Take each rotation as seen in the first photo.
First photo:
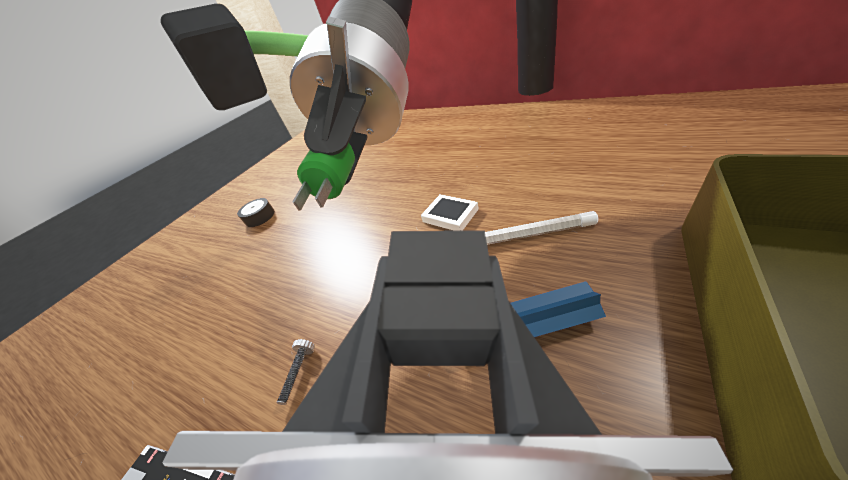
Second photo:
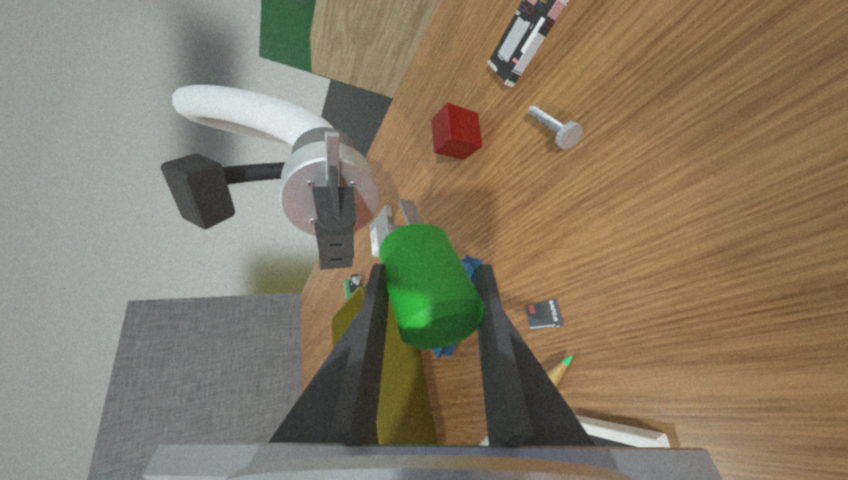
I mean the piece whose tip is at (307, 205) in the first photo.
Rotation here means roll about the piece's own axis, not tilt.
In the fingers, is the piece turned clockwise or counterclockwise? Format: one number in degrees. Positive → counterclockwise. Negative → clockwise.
+23
